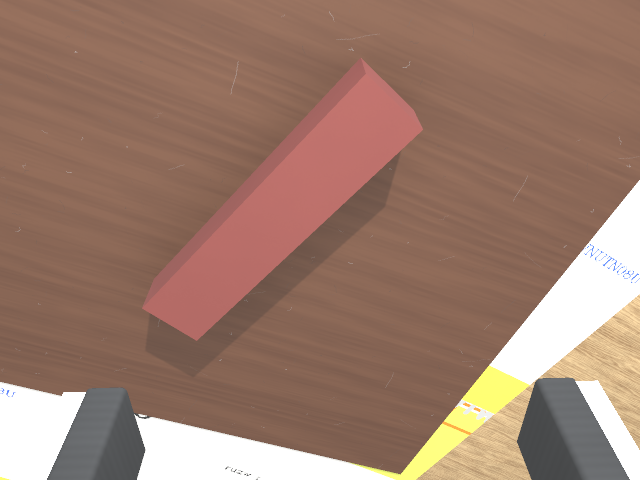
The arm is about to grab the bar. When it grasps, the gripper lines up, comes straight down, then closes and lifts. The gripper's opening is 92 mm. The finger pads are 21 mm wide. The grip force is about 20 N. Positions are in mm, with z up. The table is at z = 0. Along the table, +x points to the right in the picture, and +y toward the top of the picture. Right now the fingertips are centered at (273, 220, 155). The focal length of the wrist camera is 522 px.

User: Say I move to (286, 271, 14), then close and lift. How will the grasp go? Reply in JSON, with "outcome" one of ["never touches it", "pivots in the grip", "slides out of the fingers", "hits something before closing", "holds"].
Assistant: {"outcome": "slides out of the fingers"}

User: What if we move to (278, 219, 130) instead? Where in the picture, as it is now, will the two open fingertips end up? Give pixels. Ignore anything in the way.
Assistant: (182, 347) and (514, 340)

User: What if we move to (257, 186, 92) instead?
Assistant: (157, 338) and (404, 333)
